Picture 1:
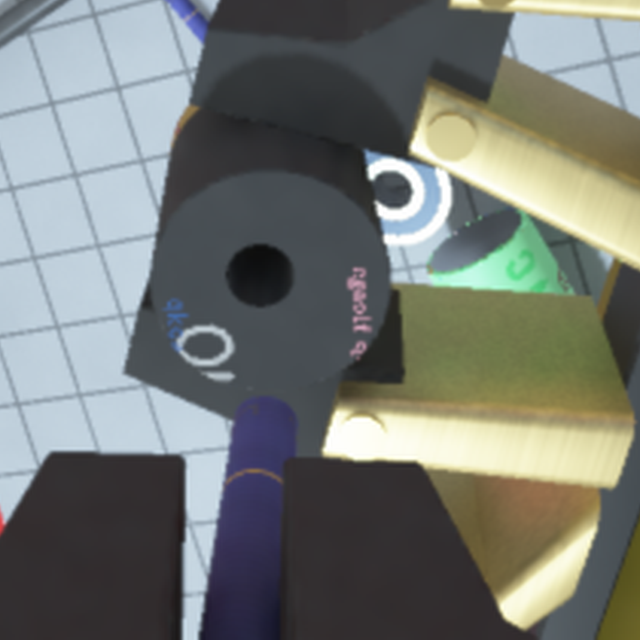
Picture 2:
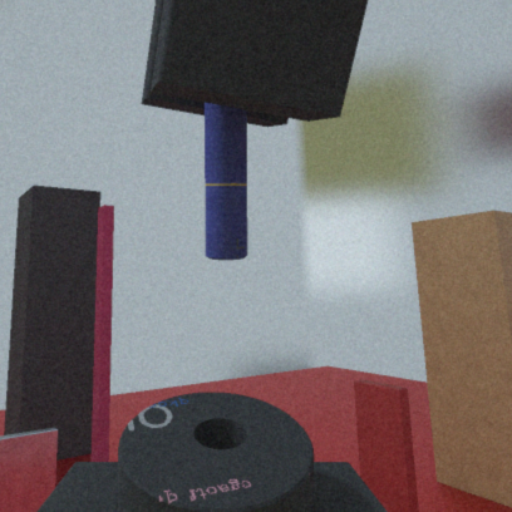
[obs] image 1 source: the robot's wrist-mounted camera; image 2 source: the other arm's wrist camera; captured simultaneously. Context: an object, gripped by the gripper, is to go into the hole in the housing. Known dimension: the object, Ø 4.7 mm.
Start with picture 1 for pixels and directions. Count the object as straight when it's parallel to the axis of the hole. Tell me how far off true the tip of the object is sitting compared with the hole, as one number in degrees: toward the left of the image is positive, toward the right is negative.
-5.2°
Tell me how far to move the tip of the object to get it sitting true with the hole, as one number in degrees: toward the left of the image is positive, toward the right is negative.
5.2°
